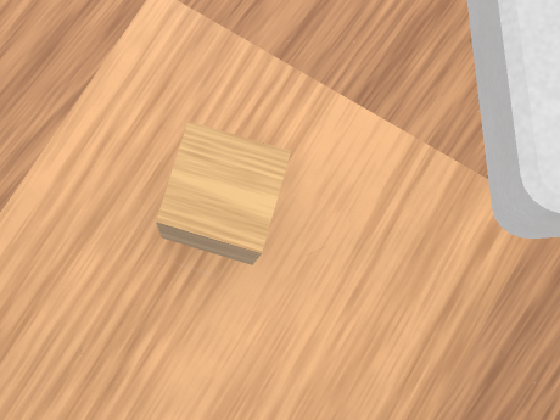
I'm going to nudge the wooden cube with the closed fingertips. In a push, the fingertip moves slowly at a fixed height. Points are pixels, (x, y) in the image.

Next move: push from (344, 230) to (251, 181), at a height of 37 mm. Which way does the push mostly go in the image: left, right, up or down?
left

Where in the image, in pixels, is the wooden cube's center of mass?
(222, 197)

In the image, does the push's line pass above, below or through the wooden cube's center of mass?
Above it

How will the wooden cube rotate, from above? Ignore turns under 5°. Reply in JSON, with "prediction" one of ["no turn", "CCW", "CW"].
{"prediction": "CCW"}
